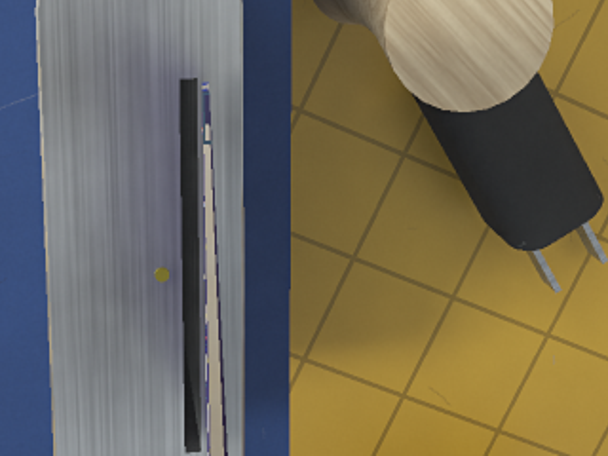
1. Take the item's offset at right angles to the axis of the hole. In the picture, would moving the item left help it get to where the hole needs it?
Yes
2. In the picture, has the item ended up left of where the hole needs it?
No
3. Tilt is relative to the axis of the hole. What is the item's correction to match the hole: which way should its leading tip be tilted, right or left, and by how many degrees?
Left, 6 degrees
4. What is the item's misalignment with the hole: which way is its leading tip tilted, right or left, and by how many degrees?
Right, 6 degrees
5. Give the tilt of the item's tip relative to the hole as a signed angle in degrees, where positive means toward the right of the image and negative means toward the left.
+6°
